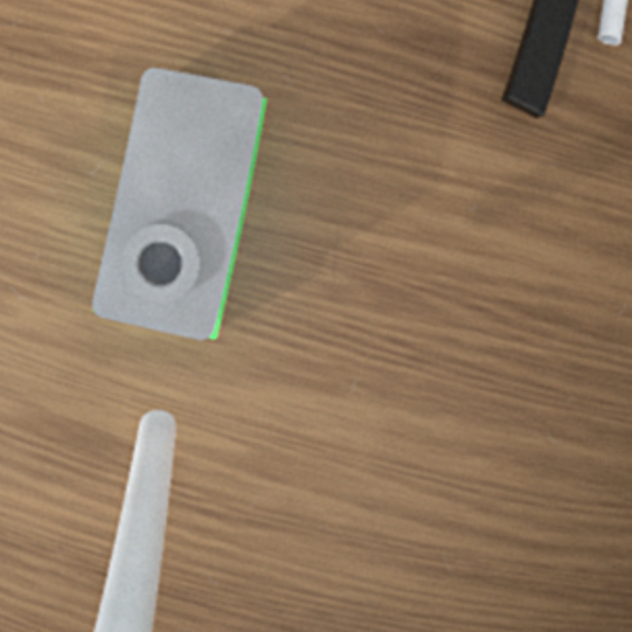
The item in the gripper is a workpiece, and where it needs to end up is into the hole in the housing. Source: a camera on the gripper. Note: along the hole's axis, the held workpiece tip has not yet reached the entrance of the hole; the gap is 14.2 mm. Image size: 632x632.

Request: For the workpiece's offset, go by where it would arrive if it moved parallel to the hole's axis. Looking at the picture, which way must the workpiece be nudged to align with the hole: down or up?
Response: Up
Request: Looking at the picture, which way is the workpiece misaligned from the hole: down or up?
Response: Down
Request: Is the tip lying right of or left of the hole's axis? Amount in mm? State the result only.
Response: 0 mm
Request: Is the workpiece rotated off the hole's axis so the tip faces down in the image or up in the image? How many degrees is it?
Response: Up, 12 deg
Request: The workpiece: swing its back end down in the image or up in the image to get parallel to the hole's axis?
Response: Up
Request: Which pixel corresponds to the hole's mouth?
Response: [160, 263]
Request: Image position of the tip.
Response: [158, 426]
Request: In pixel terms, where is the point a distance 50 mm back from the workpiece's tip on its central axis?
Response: [142, 524]
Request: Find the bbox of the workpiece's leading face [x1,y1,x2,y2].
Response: [140, 410, 175, 442]
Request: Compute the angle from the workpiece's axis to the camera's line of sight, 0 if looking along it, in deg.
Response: 26 deg
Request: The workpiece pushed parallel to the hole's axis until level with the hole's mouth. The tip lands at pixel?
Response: [160, 414]
